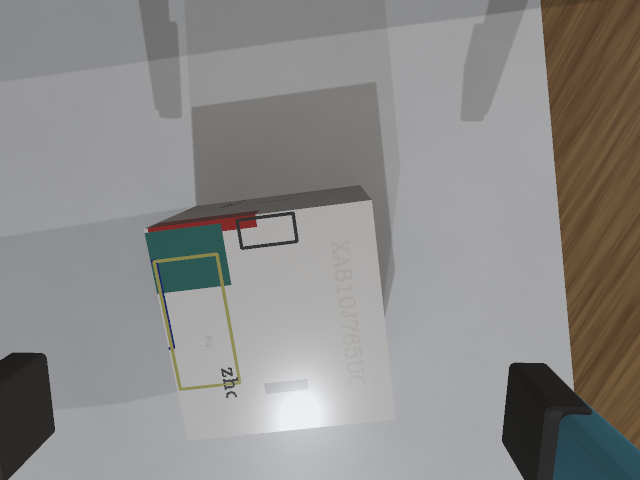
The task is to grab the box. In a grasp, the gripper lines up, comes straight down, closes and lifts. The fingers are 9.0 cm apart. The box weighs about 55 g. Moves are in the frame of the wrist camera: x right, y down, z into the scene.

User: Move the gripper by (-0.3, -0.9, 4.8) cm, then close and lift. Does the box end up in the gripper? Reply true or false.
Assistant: true

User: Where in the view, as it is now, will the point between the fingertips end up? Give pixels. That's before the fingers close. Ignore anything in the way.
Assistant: (281, 313)

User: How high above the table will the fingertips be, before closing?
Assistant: 4.5 cm
